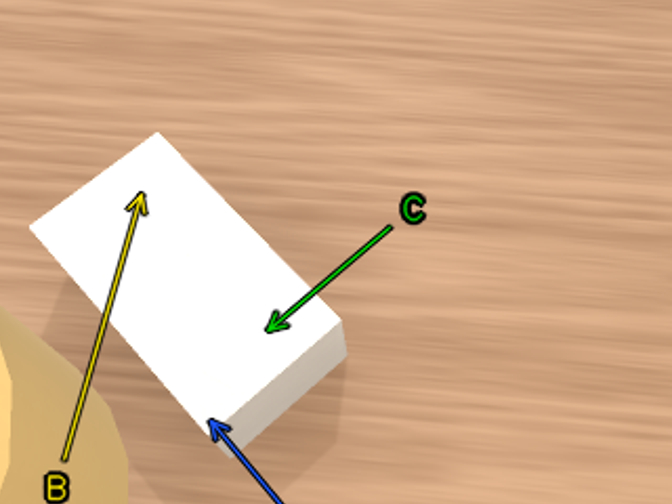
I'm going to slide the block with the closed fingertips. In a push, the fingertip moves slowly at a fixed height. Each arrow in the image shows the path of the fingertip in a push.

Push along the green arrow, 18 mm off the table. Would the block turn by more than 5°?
Yes.
